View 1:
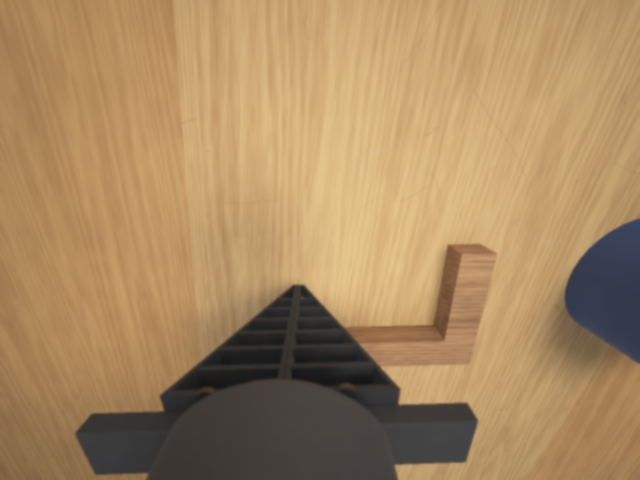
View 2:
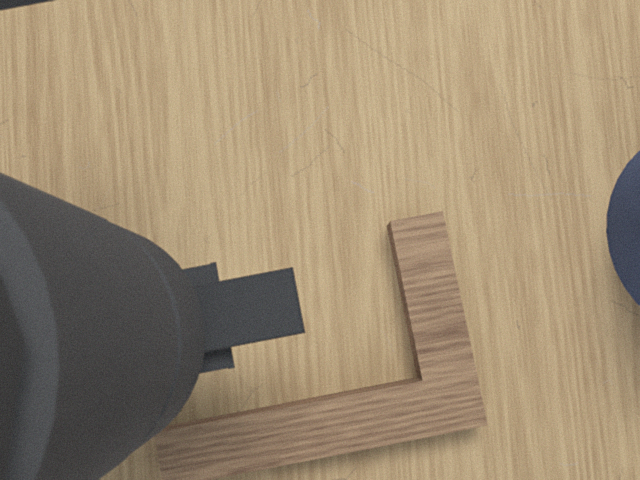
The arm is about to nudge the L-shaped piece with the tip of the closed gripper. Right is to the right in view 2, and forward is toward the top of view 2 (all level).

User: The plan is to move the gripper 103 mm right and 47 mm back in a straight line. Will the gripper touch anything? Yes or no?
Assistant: Yes
